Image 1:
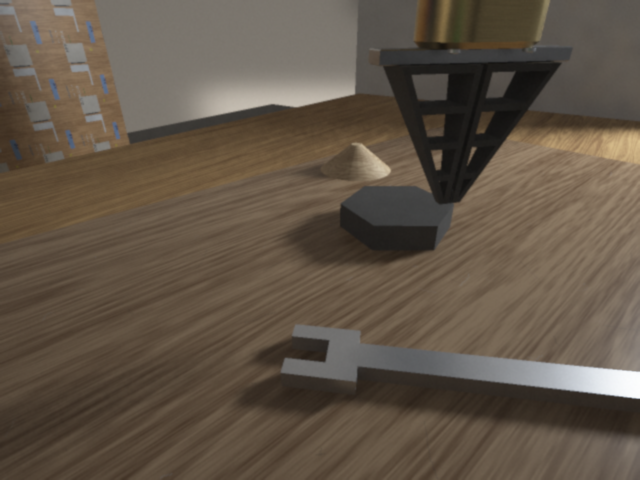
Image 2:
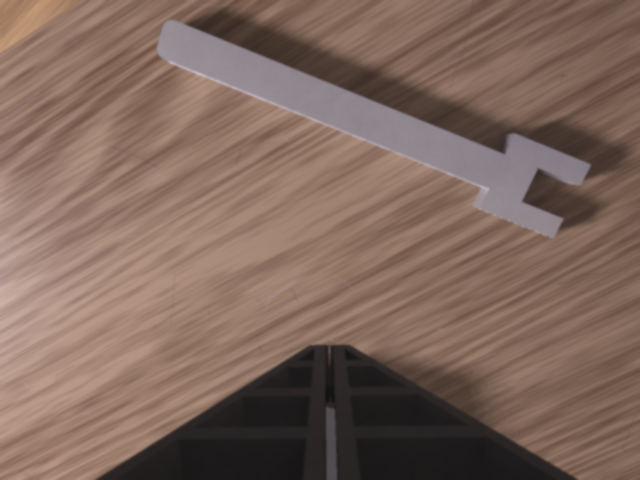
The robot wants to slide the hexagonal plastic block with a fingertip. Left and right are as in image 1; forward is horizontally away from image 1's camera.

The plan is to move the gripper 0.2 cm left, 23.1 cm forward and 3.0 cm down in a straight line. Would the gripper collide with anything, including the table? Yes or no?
No
